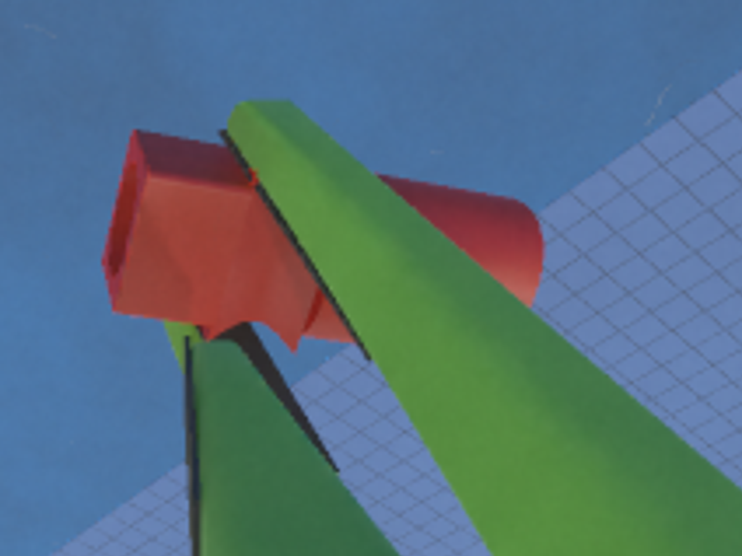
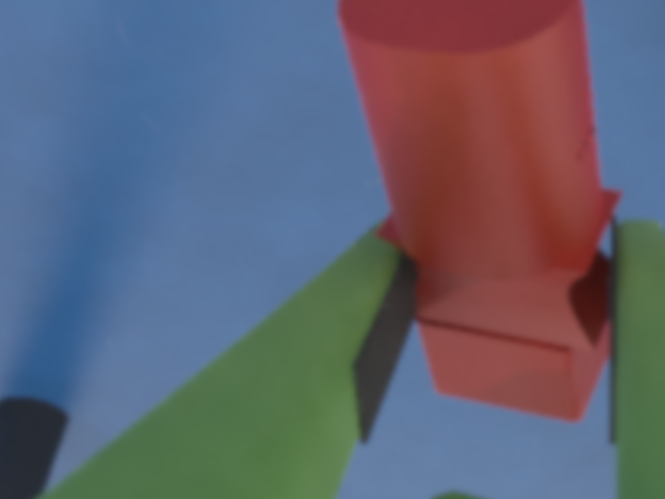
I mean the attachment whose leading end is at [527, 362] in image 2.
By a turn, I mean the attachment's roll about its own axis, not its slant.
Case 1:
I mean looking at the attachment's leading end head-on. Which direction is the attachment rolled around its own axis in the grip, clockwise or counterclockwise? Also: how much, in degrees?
counterclockwise, 17 degrees
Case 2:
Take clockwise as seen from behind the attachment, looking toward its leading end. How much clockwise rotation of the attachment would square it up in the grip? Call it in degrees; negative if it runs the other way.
-17
